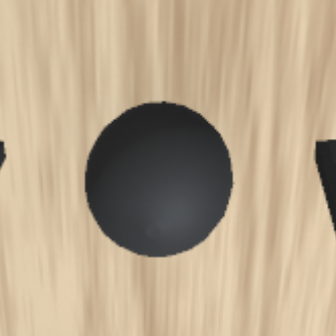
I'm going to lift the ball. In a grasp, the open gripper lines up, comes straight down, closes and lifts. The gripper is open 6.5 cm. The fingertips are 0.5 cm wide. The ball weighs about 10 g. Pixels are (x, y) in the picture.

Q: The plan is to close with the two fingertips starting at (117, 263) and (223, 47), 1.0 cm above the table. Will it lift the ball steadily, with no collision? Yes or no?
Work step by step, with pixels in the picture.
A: Way in: clear.
The fingers overlap it by 2.2 cm from their tips.
Width at the pads: 3.1 cm
Once gripped, the pads press on it head-on.
Weight: about 10 g
Center of mass: (159, 176), 0.1 cm horizontally from the middle of where it's gripped
The pads can hold that.
Answer: Yes
